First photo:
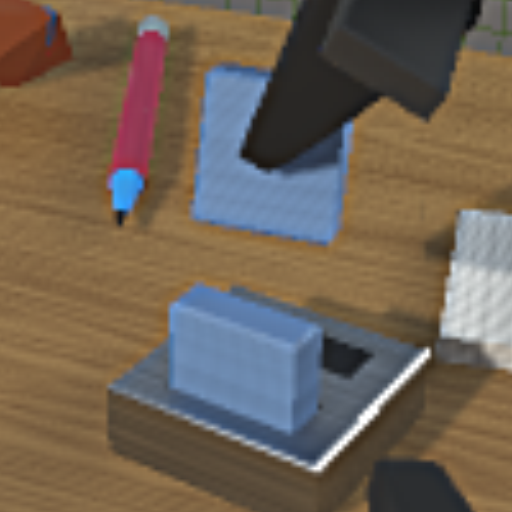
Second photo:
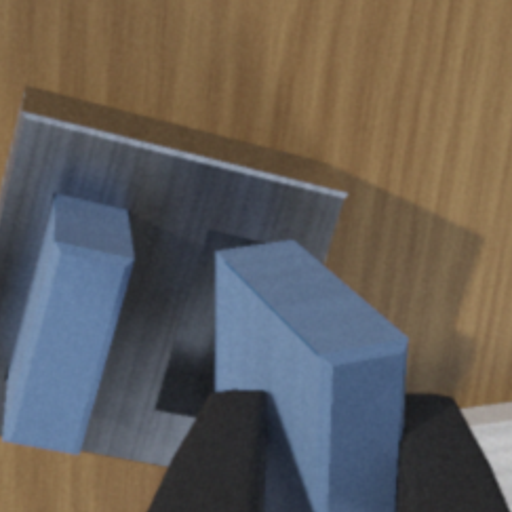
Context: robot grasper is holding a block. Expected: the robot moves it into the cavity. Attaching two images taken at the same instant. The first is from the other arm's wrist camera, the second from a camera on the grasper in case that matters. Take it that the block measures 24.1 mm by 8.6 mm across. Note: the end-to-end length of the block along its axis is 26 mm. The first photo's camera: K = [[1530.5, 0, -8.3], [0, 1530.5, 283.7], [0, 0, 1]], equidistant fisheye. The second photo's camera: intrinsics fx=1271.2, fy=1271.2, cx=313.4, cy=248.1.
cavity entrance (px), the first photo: [299, 343]
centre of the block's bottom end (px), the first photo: [265, 228]
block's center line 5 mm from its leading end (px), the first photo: [268, 200]
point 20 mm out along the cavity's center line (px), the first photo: [303, 244]
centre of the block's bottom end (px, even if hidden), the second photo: [251, 347]
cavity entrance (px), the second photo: [216, 329]
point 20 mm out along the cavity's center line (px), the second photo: [237, 403]
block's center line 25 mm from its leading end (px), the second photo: [356, 463]
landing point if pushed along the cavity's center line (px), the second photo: [227, 275]
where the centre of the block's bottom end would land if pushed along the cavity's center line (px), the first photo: [262, 333]
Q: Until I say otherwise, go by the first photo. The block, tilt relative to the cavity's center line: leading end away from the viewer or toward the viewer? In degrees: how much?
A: toward, 13.5 degrees
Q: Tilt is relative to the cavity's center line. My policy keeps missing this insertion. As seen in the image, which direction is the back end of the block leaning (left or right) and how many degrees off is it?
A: Right, 5.2 degrees
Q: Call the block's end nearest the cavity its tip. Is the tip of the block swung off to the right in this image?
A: No.
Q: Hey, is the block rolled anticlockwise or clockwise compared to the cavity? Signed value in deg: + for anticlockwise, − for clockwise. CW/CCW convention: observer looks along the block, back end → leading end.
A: 16.7
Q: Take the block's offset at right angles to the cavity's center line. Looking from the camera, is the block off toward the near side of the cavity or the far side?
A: Far side
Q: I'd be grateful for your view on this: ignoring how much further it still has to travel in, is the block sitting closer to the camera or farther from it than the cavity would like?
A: farther
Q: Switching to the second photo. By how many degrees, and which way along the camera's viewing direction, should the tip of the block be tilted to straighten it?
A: 5.8° away from the camera
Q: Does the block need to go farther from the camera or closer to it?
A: Farther from the camera, by 6.5 mm.
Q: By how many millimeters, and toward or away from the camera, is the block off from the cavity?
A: 6.5 mm toward the camera.
